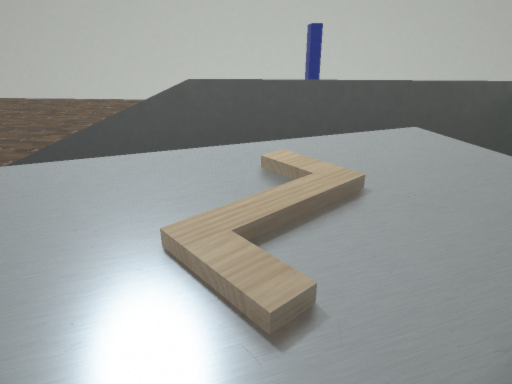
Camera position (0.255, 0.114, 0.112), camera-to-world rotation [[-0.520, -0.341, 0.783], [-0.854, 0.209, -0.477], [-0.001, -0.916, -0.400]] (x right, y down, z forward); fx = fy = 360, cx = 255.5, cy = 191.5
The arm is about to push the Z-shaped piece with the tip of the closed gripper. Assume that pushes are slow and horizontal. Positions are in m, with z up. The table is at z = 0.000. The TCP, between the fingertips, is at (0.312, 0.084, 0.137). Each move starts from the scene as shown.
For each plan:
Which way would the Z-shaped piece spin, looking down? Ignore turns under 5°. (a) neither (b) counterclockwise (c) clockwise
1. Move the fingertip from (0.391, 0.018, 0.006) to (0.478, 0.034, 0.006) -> c
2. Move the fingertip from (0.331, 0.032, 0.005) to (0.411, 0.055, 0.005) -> c
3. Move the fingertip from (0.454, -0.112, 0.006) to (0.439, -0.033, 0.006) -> a
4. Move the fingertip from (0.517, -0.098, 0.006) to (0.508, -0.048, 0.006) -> b
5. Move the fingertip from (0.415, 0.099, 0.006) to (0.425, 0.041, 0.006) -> a
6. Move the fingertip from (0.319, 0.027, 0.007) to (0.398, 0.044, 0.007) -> c
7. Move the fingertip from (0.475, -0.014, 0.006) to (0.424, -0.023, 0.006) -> c
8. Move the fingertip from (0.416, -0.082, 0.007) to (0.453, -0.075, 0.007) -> b
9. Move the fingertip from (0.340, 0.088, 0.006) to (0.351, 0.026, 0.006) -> b
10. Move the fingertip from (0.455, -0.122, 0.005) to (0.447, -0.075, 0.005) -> a
